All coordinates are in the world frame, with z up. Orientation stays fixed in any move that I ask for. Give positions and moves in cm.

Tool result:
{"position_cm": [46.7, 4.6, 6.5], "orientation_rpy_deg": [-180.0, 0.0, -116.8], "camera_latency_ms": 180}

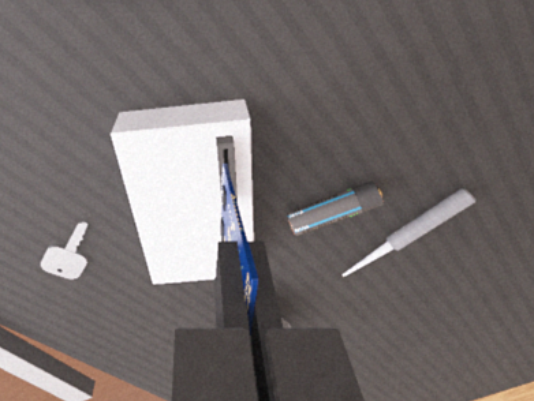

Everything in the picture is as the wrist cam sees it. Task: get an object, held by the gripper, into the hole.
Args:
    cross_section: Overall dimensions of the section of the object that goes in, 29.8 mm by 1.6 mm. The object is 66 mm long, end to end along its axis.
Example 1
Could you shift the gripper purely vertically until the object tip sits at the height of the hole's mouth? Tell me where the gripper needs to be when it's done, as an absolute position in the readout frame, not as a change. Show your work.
Now at [46.7, 4.6, 6.5]
Move by [0.0, 0.0, -1.6]
x: 46.7 + 0.0 = 46.7
y: 4.6 + 0.0 = 4.6
z: 6.5 - 1.6 = 4.9
=> [46.7, 4.6, 4.9]
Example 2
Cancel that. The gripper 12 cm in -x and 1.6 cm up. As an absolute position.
[34.7, 4.6, 8.1]
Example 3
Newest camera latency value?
180 ms
